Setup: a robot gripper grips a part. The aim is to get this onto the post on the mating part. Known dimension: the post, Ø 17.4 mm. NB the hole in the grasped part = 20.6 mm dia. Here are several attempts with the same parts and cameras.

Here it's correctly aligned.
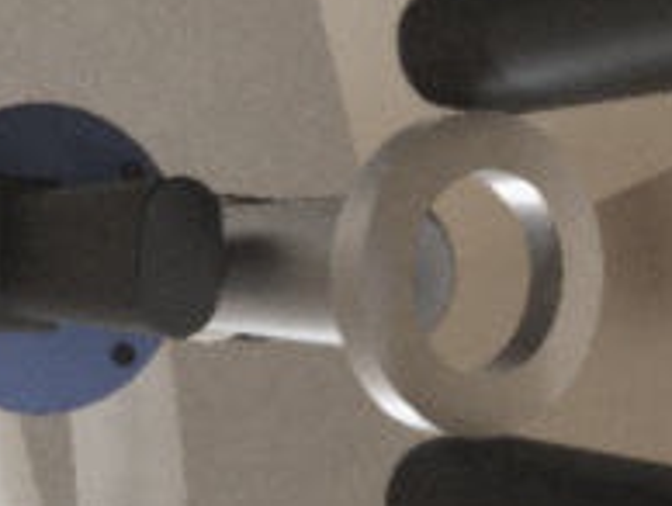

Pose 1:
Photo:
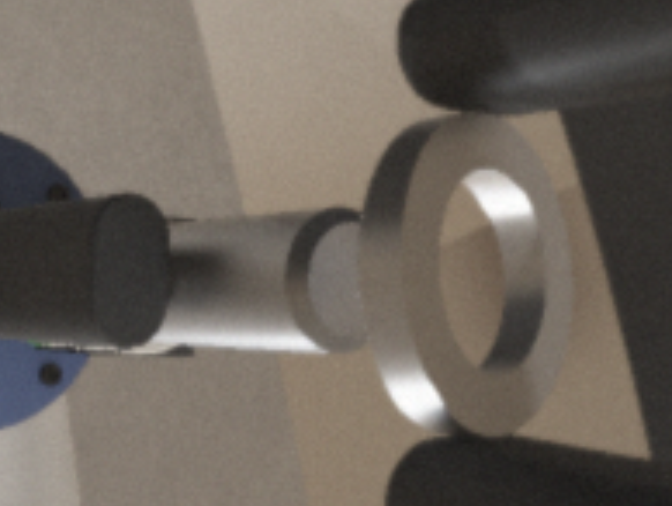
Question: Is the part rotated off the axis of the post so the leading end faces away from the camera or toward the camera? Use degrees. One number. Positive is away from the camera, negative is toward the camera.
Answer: -11
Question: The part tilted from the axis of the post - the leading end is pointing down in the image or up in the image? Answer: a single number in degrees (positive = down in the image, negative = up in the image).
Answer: 3
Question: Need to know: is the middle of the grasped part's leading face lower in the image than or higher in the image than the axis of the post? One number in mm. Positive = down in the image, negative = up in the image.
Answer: -0.2
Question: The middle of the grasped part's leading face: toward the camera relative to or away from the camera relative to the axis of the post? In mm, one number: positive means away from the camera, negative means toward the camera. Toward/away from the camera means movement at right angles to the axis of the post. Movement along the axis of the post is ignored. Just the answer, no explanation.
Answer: -2.4

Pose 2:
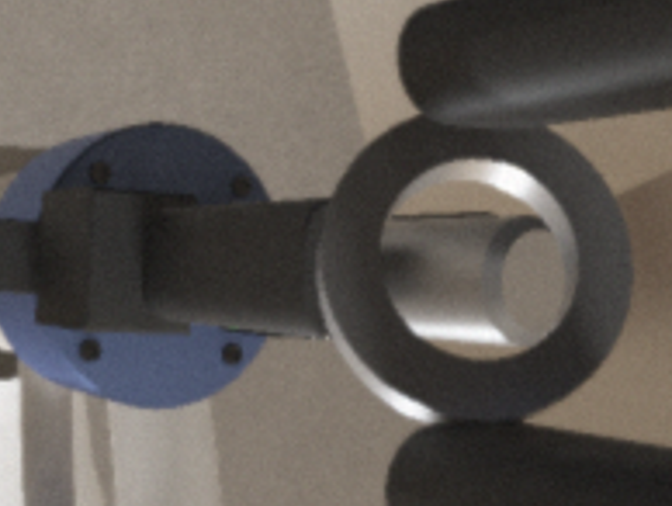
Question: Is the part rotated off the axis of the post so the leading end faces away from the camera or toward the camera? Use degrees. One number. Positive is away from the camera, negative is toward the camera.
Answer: 29
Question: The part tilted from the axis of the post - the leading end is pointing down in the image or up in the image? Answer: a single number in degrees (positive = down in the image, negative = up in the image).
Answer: 17
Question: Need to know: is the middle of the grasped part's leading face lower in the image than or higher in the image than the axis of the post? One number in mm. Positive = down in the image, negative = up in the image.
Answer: -0.7
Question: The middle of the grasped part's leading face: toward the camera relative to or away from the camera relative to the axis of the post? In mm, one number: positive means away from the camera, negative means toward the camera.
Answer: -29.3

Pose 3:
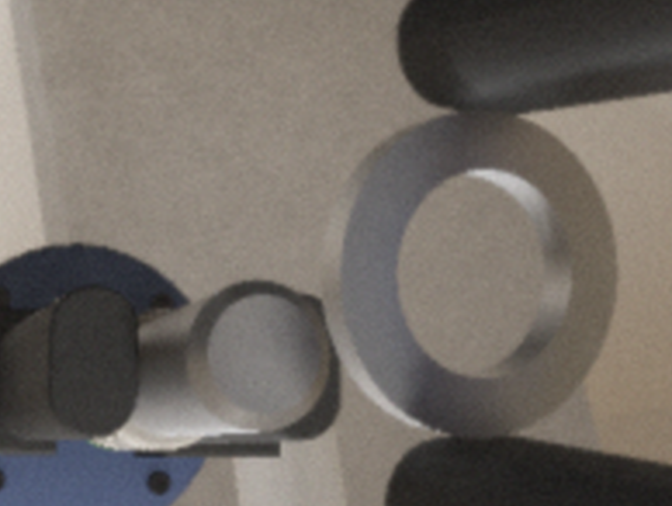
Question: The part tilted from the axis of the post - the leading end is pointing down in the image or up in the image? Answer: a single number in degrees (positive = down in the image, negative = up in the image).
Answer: -8
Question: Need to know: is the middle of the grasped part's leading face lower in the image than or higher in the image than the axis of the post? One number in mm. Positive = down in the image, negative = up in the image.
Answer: -2.4
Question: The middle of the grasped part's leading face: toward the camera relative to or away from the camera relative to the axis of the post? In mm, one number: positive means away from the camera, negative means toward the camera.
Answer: 17.6

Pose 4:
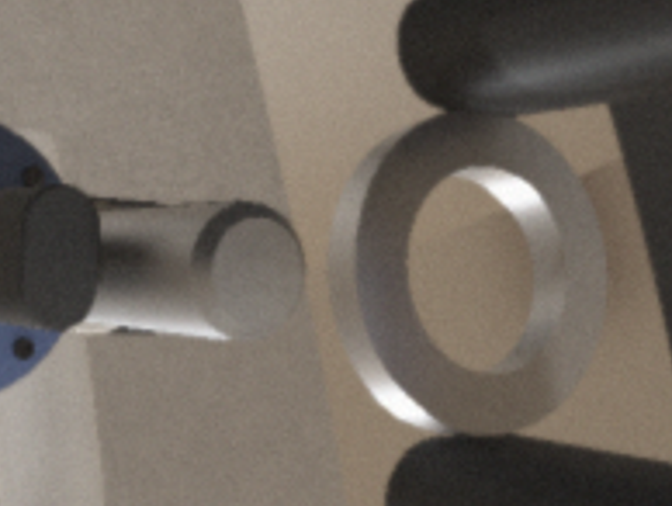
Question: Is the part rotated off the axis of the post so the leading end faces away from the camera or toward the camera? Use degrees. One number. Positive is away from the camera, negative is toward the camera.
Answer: 7
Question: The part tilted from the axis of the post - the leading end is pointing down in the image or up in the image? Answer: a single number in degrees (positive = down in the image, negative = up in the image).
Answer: 6
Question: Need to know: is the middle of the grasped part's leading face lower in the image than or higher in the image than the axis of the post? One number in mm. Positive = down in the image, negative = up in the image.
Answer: -0.2
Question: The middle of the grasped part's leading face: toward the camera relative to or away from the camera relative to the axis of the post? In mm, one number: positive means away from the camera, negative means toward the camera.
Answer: 5.0

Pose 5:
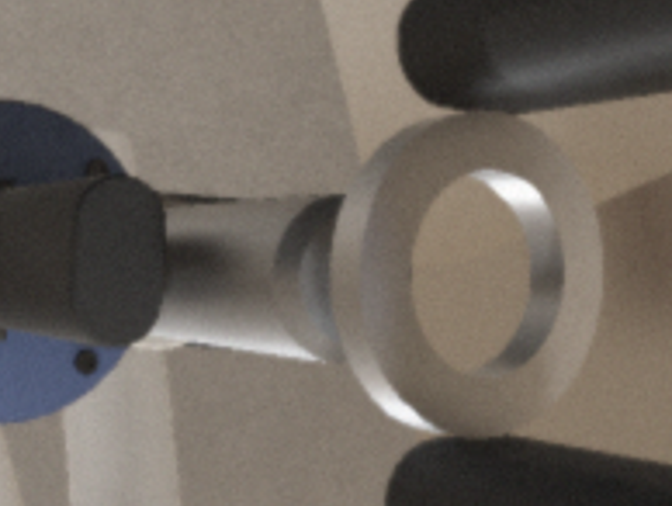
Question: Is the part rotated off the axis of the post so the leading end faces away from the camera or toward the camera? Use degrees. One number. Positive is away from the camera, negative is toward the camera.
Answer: 0
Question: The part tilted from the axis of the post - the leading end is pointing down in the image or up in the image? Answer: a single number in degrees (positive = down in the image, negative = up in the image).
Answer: 0
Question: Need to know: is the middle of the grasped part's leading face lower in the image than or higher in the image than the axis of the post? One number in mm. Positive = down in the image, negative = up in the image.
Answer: -0.8
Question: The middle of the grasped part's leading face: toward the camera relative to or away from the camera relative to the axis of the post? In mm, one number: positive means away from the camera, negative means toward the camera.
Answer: 11.0

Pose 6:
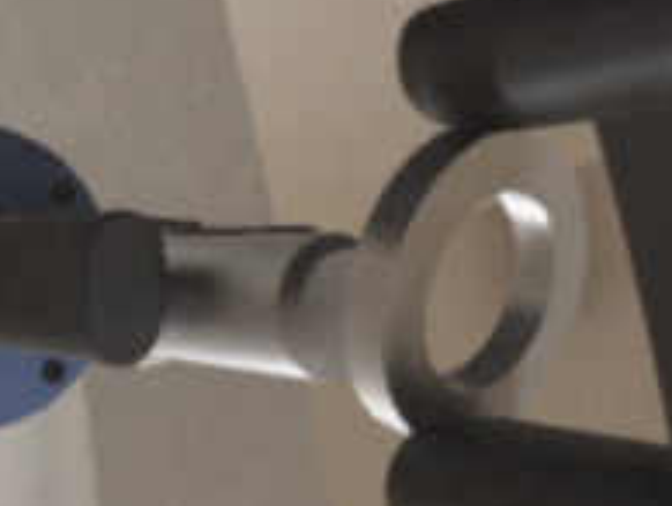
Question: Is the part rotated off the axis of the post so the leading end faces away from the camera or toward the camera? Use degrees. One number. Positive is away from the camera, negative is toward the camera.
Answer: -7
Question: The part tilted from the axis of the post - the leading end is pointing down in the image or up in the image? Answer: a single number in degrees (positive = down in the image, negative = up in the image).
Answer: -13
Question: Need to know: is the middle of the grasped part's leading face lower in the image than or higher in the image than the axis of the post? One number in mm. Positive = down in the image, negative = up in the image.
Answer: -3.6
